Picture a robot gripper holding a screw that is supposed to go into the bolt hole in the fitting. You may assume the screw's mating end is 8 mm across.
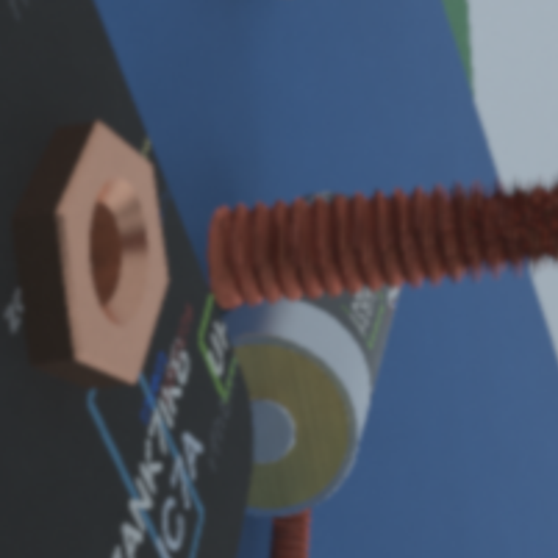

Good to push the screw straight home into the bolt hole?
Not yet. Tilt the screw's back end 2 deg toward the top of the picture and 4 deg nearer to the camera, pivoting on its tip. Shift the screw 0.17 cm toward the top of the picture and 0.49 cm further from the camera. Then slide it straight in.

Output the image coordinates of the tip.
(219, 256)

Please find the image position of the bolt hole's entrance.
(120, 249)

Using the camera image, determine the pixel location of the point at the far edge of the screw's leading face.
(232, 254)

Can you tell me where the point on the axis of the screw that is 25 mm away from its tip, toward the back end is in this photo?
(530, 224)

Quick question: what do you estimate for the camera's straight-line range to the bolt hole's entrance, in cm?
11.1 cm

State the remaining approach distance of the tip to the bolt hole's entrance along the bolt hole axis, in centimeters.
1.04 cm

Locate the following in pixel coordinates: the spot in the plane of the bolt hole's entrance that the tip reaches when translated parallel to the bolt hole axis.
(96, 275)
